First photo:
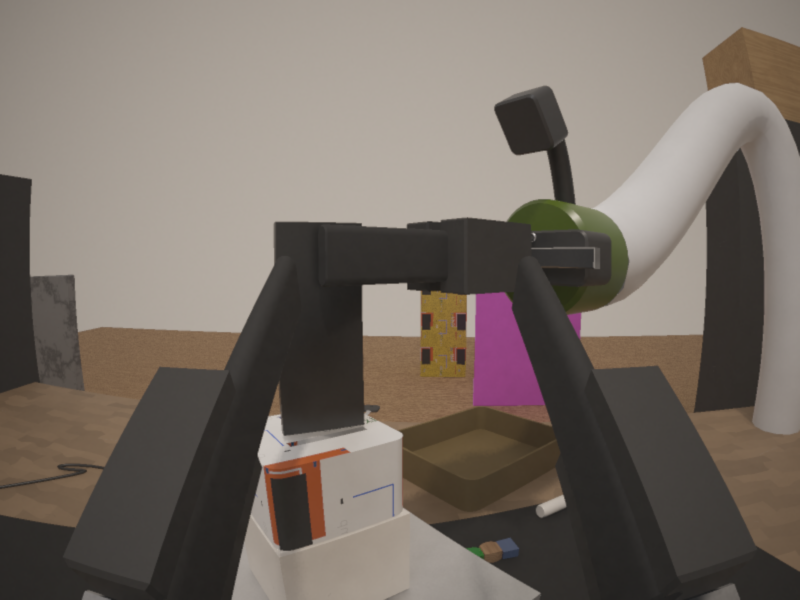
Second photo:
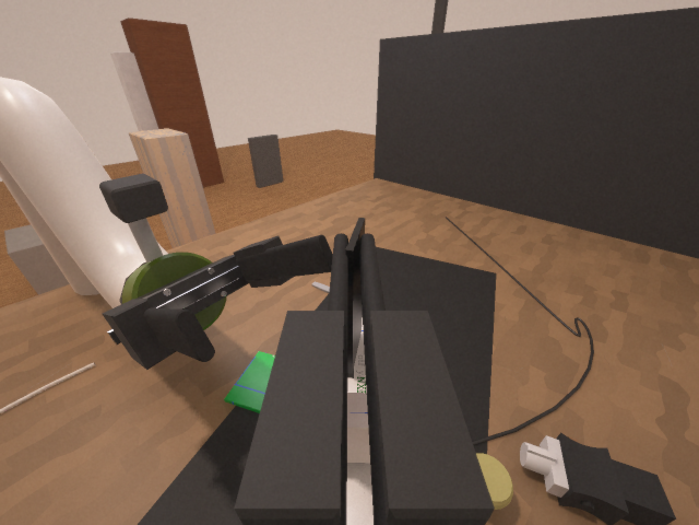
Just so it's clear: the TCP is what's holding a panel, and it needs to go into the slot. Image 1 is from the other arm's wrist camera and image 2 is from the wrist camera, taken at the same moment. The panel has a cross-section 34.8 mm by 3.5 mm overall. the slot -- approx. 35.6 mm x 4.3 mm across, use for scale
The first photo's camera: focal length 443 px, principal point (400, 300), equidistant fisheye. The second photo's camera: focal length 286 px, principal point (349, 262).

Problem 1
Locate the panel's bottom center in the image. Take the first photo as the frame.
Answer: (324, 429)
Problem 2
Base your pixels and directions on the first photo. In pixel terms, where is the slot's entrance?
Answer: (328, 436)
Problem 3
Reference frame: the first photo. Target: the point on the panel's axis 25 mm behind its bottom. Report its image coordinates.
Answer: (321, 370)
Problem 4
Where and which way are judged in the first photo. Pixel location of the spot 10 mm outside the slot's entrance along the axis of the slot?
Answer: (327, 413)
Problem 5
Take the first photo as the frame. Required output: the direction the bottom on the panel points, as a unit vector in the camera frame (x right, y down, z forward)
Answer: [0.00, 1.00, 0.09]
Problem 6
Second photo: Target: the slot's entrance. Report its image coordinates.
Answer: (350, 353)
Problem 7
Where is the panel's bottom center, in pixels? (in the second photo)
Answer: (354, 350)
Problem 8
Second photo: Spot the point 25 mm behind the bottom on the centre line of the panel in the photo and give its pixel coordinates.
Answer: (355, 321)
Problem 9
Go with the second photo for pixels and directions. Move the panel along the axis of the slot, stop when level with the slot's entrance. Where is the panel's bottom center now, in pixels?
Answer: (354, 352)
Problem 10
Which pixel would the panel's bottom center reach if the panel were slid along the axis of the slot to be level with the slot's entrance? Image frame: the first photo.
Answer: (324, 434)
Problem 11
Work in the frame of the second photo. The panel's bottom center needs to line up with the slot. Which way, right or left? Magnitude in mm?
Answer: 2.6 mm left
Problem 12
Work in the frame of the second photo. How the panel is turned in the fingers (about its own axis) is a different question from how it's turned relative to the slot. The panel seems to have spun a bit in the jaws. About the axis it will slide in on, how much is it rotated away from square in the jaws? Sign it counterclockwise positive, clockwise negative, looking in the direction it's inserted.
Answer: -11°
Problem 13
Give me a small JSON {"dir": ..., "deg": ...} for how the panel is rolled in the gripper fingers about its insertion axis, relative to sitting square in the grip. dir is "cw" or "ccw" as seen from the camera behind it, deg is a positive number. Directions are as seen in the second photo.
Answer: {"dir": "cw", "deg": 11}
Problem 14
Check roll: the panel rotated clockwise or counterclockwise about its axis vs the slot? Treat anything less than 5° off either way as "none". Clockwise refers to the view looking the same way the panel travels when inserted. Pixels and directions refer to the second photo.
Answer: Clockwise
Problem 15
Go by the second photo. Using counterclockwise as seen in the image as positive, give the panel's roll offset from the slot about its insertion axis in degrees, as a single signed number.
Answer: -10
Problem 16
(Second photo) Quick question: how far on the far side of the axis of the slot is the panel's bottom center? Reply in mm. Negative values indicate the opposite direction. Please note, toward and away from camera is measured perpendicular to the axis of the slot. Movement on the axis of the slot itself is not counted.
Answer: 0.5
